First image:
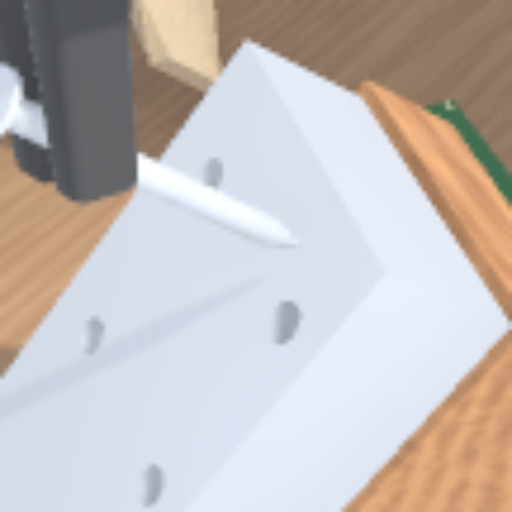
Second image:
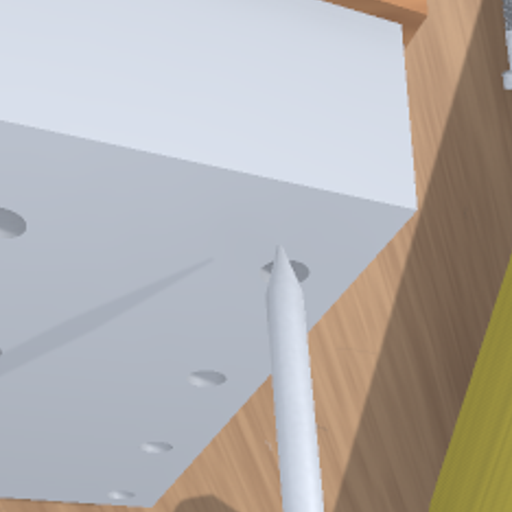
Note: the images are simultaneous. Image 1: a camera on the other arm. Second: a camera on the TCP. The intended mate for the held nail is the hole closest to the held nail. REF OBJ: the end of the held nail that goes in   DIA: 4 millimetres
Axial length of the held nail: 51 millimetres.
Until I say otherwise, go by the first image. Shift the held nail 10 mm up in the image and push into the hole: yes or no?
No. That move goes the wrong way. Swing the held nail's tail end 3° farther from the camera, pivoting on its leading end. Shift the held nail 10 mm down in the image. Then push it straight in.
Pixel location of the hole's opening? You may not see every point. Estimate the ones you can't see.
(284, 322)
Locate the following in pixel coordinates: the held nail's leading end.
(300, 246)
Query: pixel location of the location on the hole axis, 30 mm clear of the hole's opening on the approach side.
(106, 256)
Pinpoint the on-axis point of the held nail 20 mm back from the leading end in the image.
(190, 195)
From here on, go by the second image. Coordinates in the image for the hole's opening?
(284, 273)
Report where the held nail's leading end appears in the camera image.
(279, 246)
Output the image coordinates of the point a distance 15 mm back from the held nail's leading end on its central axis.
(291, 372)
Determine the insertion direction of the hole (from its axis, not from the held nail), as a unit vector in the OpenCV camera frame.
[-0.03, -0.96, 0.29]
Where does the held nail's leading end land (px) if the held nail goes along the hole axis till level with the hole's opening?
(279, 225)
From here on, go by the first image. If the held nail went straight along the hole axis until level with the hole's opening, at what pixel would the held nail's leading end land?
(314, 252)
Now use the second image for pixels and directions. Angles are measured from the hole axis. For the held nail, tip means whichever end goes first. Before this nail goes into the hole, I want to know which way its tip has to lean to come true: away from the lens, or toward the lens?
Toward the lens
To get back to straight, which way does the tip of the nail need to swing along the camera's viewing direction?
Toward the camera
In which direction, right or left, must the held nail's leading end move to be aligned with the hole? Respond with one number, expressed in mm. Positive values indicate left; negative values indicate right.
0
